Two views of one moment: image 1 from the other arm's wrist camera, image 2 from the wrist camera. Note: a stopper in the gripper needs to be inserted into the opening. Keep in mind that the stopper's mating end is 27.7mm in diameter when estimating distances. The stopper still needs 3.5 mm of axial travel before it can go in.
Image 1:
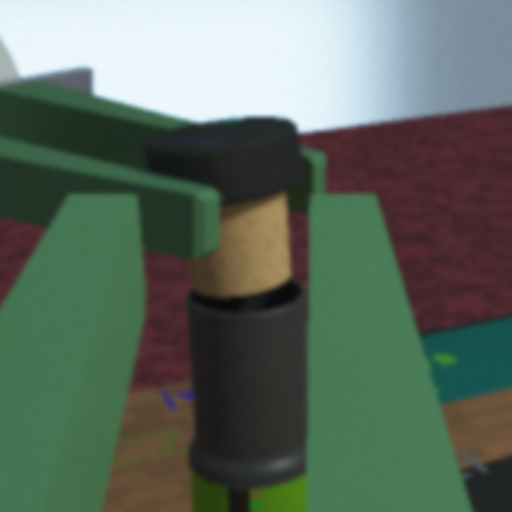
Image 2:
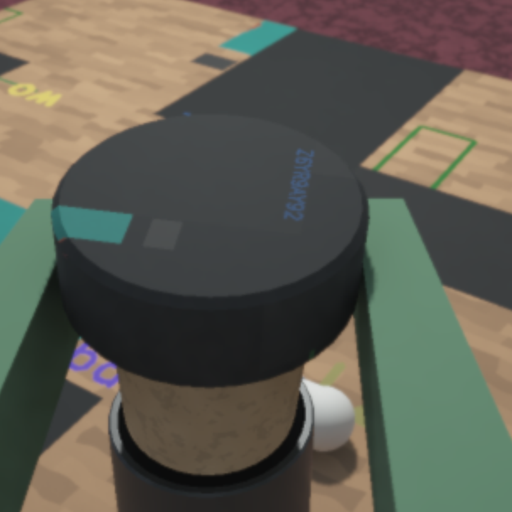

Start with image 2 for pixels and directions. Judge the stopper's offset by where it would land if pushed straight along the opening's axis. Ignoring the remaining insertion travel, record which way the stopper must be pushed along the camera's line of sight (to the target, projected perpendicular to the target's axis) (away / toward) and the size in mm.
Away, 1.5 mm

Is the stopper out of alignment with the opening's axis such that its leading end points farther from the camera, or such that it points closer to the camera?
Farther

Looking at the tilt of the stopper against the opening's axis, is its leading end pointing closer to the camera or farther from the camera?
Farther

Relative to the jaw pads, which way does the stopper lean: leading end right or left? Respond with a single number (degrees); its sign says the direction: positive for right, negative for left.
-3

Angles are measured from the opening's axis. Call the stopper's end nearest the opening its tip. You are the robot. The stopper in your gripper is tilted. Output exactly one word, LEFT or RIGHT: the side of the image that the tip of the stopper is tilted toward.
LEFT

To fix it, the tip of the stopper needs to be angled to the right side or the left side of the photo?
It needs to be angled to the right side.
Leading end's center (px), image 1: (241, 278)
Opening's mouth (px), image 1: (246, 292)
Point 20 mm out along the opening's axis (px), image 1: (243, 217)
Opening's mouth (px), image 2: (212, 410)
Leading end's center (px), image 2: (210, 401)
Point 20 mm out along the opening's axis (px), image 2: (209, 308)
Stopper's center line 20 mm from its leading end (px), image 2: (211, 303)
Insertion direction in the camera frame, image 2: [-0.02, 0.86, 0.51]
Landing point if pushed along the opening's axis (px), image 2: (211, 418)
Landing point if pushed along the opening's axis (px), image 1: (242, 291)

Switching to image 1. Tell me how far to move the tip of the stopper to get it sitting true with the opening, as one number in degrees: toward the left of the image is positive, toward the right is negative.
5°

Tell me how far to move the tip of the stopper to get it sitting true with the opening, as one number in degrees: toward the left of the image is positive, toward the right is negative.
5°
